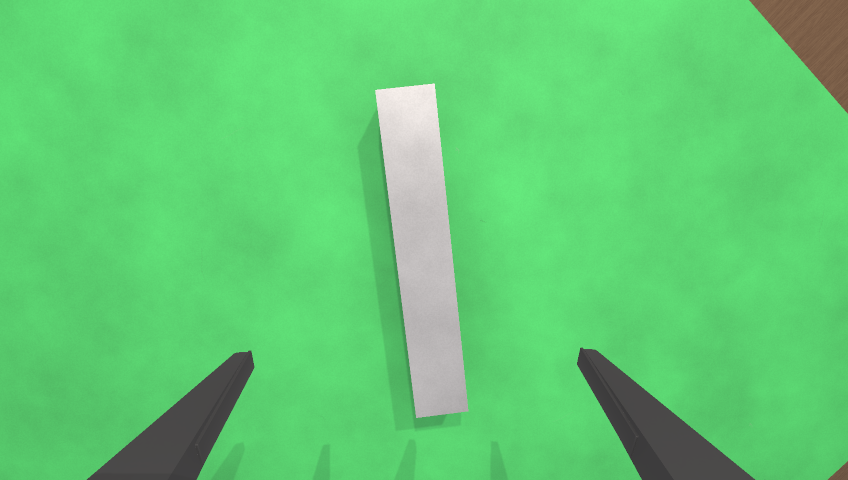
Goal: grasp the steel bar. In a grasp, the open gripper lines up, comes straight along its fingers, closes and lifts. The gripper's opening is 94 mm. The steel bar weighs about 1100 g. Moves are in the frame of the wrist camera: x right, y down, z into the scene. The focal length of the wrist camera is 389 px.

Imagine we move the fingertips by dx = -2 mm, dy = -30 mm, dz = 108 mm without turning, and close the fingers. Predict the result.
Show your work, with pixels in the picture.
Open fingertips: [333, 247] and [499, 247]
Their height above the table: 8 mm
Way in: clear.
The fingers overlap it by 23 mm from their tips.
Width at the pads: 29 mm
Once gripped, the pads press on it about 5° from head-on.
Weight: about 1100 g
Center of mass: [423, 255]
The pads can hold that.
Answer: It's held firmly, and lifts cleanly.

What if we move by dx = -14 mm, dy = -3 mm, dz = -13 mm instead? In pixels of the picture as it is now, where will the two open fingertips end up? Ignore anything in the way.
[174, 361] and [544, 357]

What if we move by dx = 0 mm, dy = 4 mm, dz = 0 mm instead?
[253, 373] and [578, 370]

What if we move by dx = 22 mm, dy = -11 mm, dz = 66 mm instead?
[366, 290] and [570, 289]

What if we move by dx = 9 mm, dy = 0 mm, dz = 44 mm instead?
[323, 326] and [556, 324]

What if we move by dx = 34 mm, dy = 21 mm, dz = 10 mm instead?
[375, 416] and [671, 411]

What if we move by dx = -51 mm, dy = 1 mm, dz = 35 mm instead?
[157, 332] and [408, 331]

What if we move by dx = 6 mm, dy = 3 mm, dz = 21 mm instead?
[297, 348] and [570, 346]

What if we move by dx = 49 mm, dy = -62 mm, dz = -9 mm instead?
[424, 132] and [770, 137]
